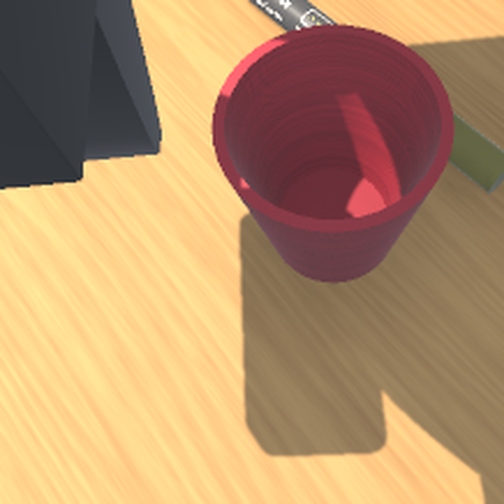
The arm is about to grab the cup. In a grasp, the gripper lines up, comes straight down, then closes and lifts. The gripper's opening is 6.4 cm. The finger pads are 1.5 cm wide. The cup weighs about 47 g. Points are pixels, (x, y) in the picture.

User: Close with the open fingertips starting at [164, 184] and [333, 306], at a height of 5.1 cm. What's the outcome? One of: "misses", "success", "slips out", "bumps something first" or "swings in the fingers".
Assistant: slips out
